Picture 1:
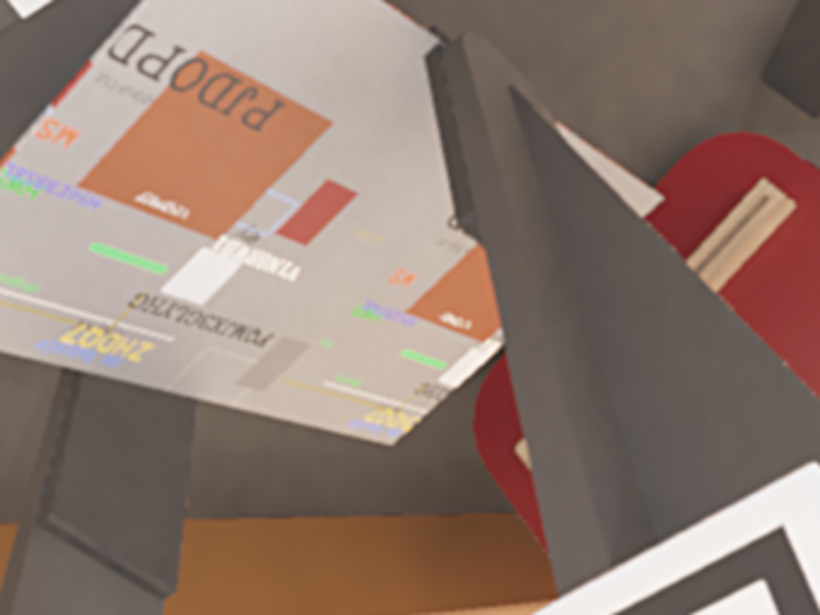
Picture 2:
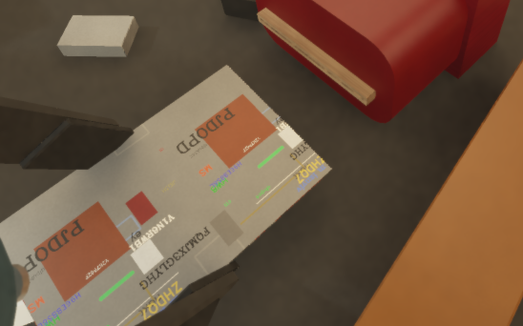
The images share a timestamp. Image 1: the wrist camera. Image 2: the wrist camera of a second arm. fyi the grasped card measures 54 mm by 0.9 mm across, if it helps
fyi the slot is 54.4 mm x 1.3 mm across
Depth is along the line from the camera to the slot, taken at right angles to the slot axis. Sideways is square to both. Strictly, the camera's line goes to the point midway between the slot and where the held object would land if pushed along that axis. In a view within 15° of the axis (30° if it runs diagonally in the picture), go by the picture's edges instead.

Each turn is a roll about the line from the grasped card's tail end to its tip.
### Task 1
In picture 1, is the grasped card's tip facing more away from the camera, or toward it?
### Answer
Away
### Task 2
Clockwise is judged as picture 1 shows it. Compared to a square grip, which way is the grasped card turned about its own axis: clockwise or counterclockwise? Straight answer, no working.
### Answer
Counterclockwise
